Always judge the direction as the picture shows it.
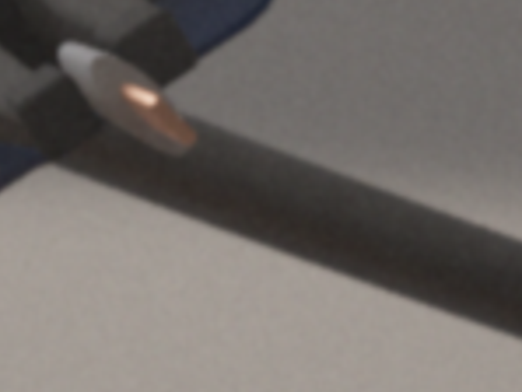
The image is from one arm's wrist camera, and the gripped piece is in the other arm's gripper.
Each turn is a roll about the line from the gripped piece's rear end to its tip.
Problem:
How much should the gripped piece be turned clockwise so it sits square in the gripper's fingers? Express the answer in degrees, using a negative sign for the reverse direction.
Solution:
13
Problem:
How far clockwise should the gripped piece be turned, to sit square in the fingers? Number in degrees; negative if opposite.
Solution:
13
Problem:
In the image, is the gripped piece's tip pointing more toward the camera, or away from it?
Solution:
toward
